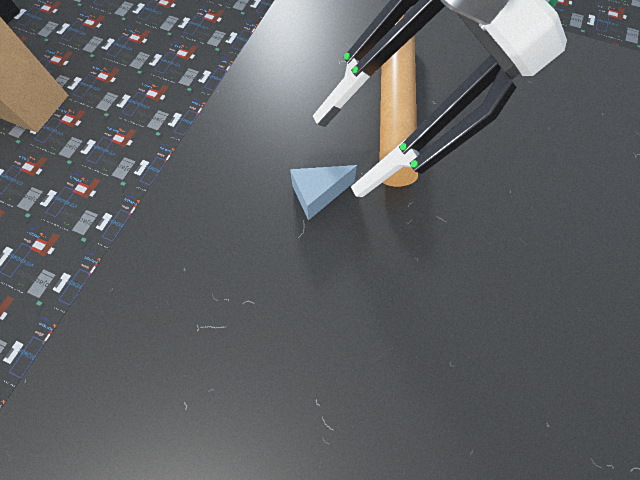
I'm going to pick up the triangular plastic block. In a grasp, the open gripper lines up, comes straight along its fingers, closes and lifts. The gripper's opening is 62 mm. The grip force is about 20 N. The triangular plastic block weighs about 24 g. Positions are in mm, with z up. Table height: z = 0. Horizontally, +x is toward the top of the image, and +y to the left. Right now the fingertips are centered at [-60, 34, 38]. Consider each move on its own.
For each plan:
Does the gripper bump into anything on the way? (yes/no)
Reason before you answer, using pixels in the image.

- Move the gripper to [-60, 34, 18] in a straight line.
Path of the gripper's tip: [336, 154] to [335, 168]
Height above the table: 38 mm to 18 mm
Nothing is in the way.
Answer: no

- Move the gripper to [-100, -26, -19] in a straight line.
Path of the gripper's tip: [336, 154] to [400, 228]
Height above the table: 38 mm to -19 mm
After 49 mm, a finger hits the wooden rod at [389, 139].
Answer: yes
